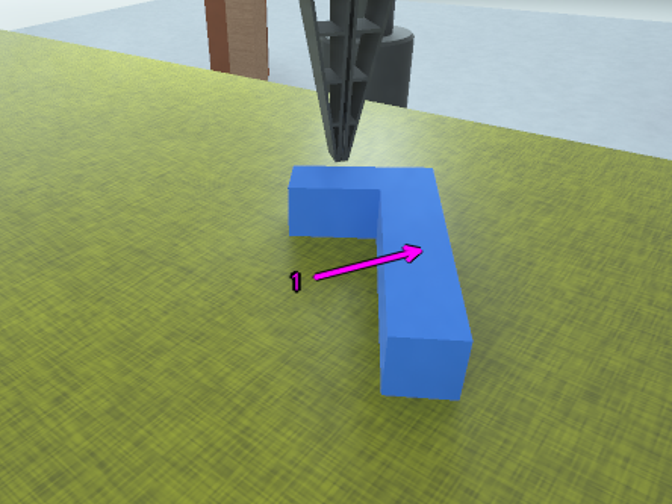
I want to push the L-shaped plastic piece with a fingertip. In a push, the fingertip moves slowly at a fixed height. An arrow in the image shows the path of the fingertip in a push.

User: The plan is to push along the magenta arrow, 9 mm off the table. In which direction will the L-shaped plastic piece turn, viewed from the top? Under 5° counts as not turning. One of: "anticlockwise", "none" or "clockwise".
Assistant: anticlockwise
